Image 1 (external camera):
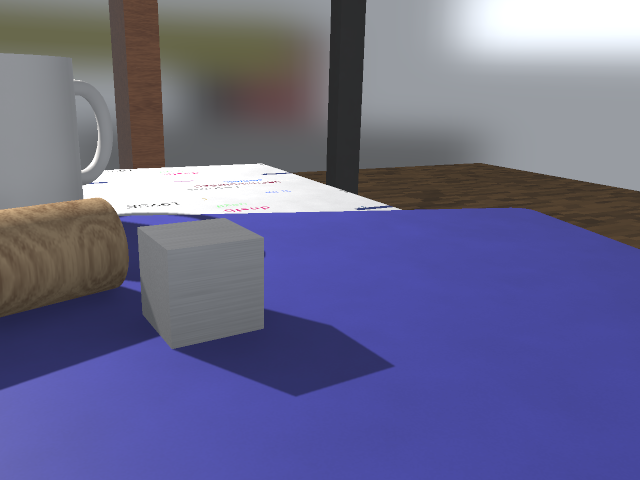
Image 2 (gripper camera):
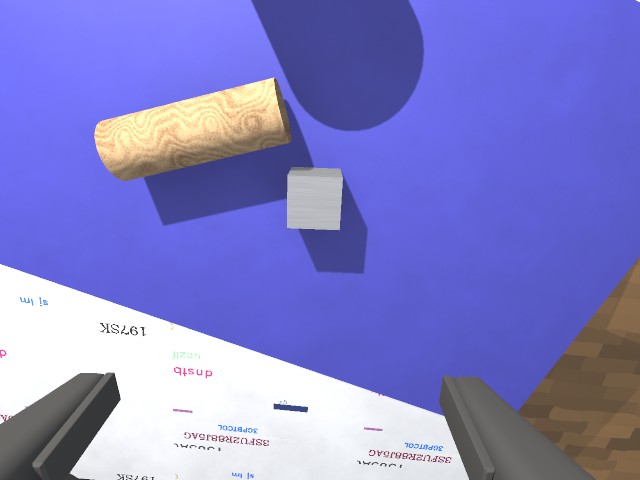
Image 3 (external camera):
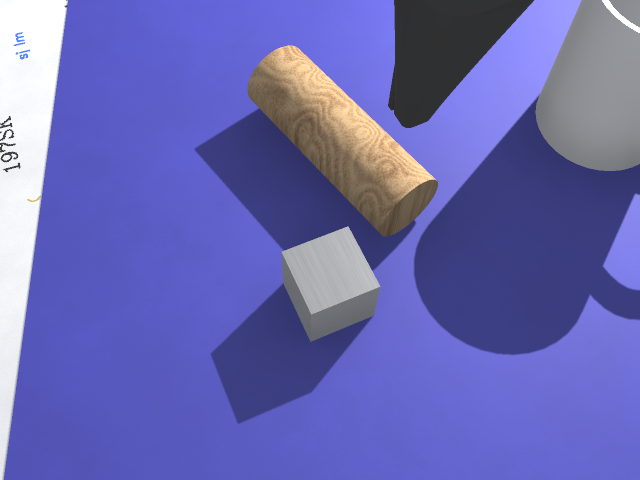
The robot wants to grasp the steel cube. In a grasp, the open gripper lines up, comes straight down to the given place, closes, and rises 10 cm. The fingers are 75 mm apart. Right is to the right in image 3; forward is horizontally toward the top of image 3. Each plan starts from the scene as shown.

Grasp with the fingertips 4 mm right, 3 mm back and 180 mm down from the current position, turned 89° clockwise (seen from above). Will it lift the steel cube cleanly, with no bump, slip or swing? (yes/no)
yes

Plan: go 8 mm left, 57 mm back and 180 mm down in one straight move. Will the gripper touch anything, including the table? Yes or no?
No

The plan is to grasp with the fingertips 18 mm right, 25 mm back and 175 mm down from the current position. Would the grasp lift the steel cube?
No

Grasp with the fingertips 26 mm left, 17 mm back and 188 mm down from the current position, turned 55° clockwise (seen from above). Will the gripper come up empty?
Yes.

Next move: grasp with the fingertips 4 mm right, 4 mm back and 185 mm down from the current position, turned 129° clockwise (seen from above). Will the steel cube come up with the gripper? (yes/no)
yes

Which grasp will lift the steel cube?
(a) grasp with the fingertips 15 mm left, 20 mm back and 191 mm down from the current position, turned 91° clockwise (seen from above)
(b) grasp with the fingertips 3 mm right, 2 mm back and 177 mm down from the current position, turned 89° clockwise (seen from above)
(b)
